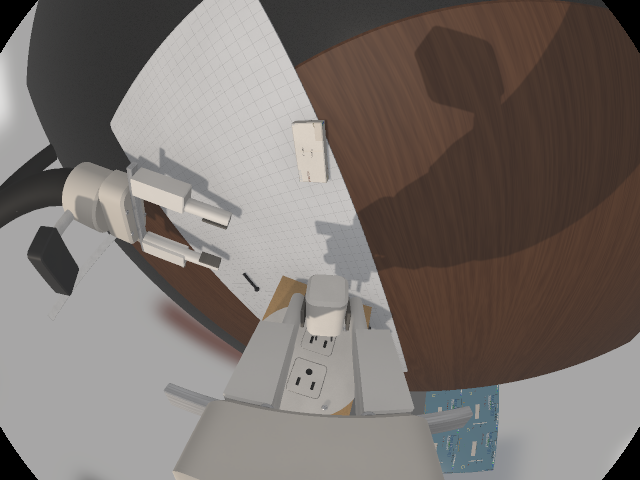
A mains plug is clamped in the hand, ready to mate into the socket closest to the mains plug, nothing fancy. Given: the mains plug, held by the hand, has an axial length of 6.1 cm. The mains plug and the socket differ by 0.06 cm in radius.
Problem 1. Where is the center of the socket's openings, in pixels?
[320, 336]

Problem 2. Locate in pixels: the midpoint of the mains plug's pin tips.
[324, 333]

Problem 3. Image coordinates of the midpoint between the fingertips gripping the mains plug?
[326, 303]

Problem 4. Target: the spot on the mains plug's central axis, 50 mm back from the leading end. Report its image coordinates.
[326, 298]

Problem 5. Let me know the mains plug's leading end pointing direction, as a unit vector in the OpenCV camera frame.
[-0.02, 0.79, 0.61]

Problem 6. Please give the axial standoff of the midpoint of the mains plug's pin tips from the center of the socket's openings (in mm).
12.0 mm

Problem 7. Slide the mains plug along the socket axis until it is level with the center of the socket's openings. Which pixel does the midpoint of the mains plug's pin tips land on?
[321, 337]

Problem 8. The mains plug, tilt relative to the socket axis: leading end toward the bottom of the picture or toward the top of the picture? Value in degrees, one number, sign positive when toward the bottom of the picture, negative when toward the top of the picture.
10

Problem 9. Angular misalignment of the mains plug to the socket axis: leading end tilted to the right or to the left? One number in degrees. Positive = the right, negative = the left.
11

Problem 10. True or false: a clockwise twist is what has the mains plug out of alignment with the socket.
False

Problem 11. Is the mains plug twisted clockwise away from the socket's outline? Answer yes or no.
No
